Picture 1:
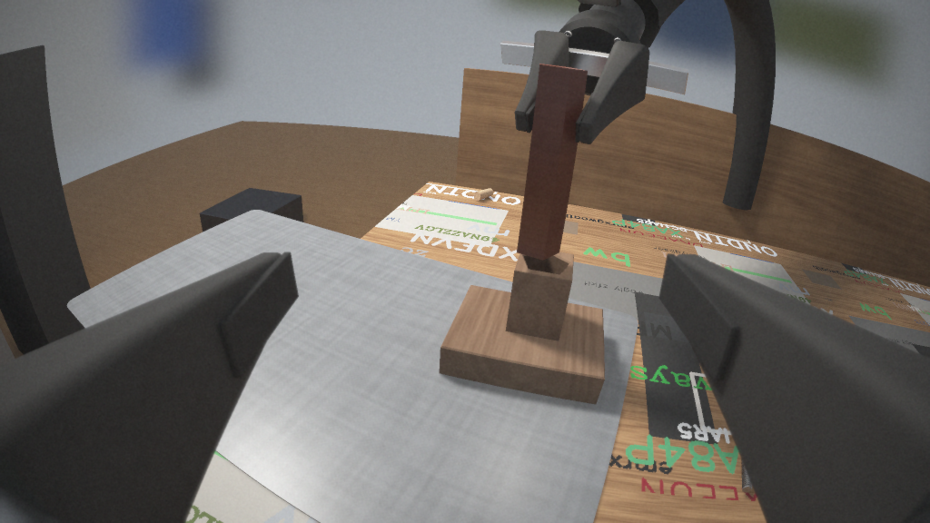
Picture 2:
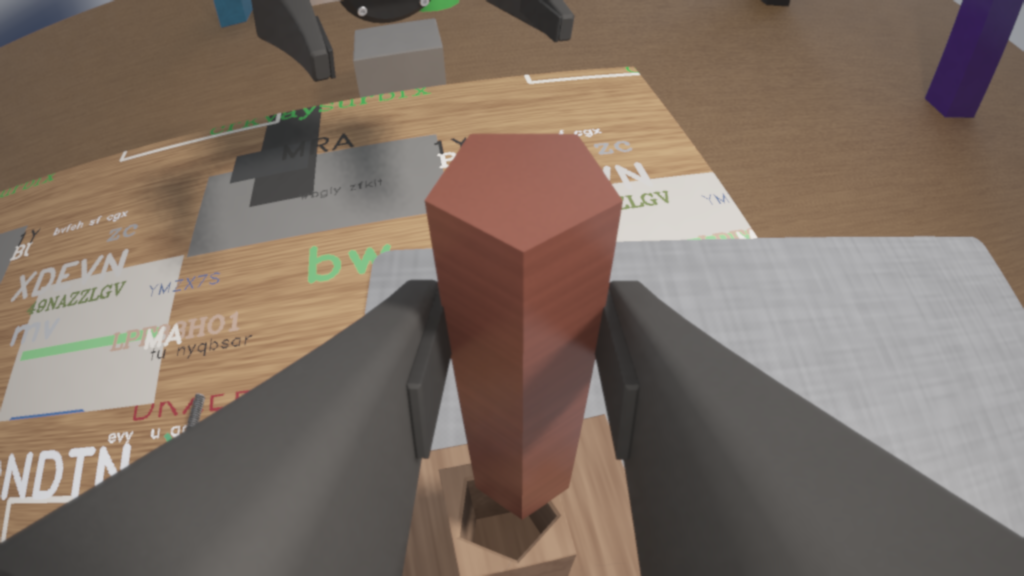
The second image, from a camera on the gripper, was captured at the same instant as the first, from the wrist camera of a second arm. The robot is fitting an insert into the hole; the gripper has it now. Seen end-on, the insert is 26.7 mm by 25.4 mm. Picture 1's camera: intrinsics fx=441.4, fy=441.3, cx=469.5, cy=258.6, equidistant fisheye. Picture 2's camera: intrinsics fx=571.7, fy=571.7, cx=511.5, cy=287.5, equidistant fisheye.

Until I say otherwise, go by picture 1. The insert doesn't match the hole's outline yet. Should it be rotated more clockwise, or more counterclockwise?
It should be rotated more counterclockwise.

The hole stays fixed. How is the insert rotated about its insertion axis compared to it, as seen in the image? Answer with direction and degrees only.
clockwise 14 degrees

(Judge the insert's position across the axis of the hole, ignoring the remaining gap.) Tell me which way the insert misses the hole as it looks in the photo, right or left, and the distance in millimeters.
Left, 7.0 millimeters

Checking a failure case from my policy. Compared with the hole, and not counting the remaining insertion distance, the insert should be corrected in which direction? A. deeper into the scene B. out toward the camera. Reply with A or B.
A

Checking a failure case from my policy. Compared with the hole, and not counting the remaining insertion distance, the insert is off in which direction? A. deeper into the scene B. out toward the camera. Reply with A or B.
B

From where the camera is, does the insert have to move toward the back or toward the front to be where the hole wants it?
back
